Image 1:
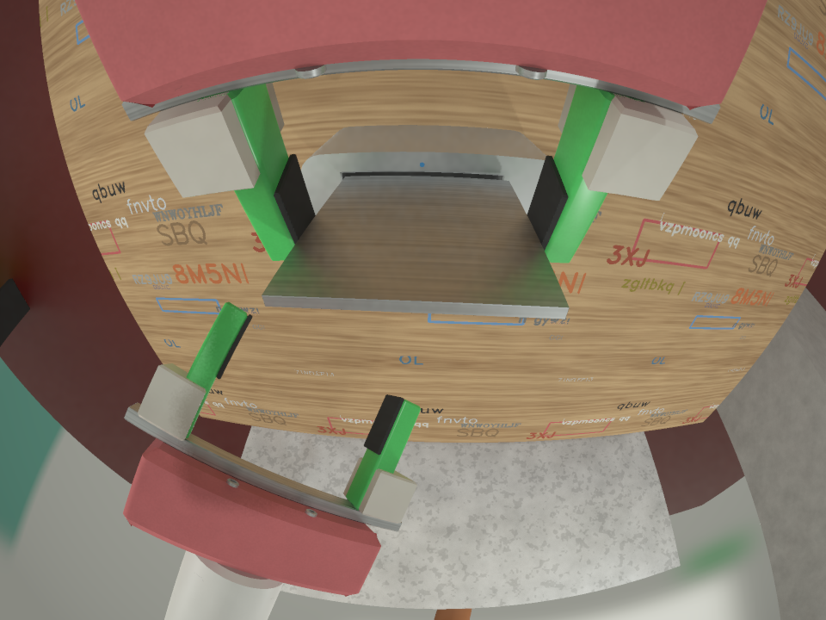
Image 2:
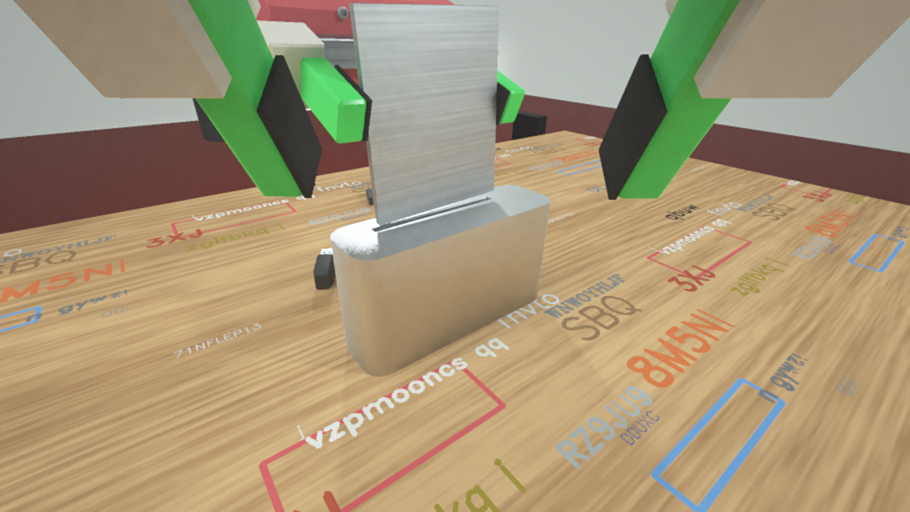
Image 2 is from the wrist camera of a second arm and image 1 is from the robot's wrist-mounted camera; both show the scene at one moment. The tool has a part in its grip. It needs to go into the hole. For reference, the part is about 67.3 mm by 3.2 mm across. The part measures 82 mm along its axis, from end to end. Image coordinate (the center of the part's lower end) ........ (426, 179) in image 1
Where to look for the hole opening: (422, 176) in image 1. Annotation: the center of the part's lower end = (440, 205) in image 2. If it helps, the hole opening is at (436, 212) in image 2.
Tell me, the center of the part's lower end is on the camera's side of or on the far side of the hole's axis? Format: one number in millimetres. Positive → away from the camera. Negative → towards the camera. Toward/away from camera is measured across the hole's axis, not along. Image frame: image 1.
0.3
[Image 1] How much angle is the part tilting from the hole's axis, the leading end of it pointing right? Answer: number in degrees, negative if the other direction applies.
2
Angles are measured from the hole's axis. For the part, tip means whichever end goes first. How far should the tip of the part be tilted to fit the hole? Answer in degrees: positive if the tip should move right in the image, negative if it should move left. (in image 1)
-2°
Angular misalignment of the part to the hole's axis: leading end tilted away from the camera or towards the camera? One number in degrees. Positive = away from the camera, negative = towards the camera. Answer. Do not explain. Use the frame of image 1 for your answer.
1
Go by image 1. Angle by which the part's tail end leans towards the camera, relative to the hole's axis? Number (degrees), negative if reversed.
1
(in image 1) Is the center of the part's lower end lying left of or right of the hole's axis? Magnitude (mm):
Right, 1.9 mm
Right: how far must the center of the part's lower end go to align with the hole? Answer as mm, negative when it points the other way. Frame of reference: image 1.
-1.9
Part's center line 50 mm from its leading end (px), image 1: (419, 235)
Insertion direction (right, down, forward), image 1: [0.04, -0.66, 0.75]
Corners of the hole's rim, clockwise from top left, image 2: (371, 228), (486, 196), (490, 198), (375, 231)
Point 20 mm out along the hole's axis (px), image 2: (436, 171)
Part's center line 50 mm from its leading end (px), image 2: (435, 94)
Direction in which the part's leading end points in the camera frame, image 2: [0.02, 0.87, 0.49]
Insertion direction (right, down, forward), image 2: [-0.01, 0.87, 0.48]
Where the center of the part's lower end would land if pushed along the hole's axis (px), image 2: (440, 211)
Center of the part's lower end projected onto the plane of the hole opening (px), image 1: (426, 177)
